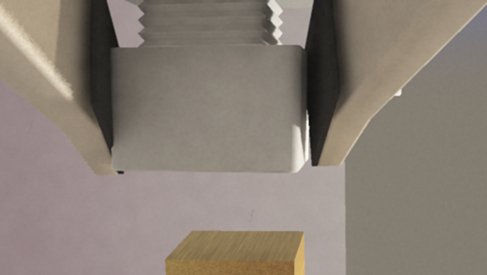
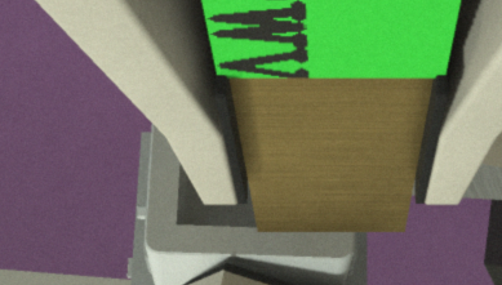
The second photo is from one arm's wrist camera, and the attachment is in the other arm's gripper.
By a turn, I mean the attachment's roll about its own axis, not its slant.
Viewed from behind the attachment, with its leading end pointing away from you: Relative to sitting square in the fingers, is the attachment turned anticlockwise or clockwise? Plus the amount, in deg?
Clockwise, 9.6°
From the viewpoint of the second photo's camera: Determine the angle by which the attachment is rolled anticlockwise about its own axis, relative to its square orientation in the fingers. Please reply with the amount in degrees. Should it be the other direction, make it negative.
9.6
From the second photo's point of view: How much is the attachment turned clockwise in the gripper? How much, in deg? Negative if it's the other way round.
-9.6
